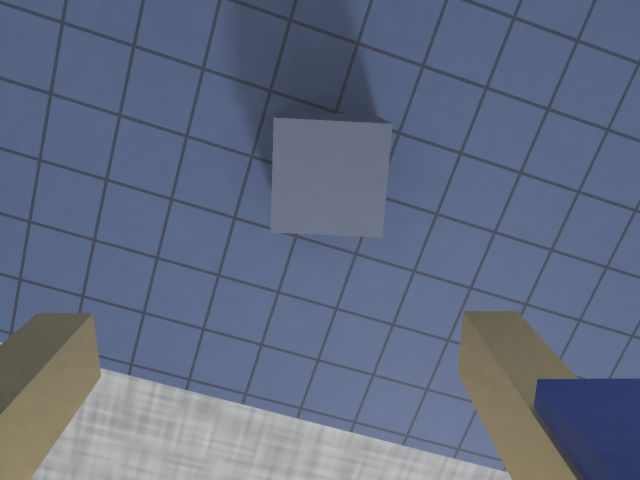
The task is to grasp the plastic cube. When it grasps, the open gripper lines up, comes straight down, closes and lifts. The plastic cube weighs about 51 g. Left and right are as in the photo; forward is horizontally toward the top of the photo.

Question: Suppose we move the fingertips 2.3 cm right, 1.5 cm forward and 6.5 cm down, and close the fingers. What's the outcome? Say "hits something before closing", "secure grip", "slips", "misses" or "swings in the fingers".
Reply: secure grip
